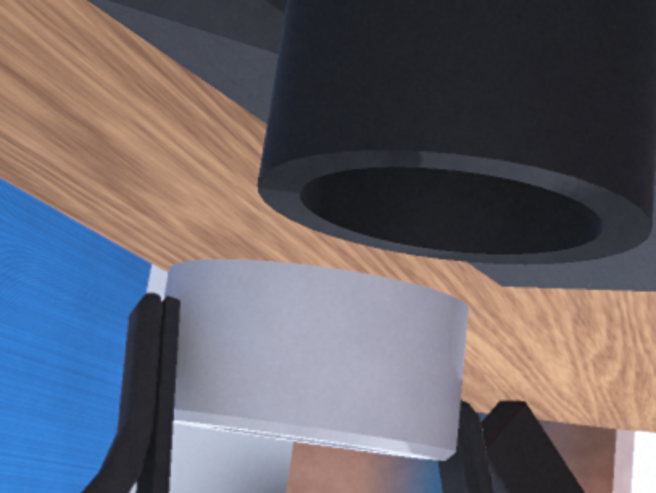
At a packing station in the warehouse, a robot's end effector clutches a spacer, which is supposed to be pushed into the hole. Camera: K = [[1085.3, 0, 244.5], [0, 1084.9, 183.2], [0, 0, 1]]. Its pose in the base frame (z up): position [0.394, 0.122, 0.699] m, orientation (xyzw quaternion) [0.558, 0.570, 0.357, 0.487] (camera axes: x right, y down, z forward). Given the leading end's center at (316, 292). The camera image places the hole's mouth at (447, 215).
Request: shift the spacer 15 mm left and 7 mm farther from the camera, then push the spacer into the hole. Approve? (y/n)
No. That move goes the wrong way. Swing the spacer's back end 2.1° closer to the camera, pivoting on its leading end. Shift the spacer 15 mm right and 7 mm farther from the camera. Then guide it straight in.
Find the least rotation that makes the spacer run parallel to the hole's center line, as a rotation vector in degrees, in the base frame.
[1, -2, 0]
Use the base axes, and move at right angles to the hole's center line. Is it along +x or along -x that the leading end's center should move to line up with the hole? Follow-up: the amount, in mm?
7 mm +x
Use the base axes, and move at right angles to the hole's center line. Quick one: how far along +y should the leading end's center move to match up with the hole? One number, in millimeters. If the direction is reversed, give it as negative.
15
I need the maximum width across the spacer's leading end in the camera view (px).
301
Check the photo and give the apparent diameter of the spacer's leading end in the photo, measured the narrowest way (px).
46
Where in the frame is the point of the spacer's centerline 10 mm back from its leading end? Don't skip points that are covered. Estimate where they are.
(306, 371)
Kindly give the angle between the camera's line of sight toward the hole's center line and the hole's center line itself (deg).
74.4
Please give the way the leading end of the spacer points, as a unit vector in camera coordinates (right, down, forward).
[0.14, -0.96, 0.24]
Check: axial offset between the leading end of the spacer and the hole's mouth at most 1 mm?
no
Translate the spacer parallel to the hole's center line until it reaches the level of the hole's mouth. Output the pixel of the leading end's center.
(331, 187)
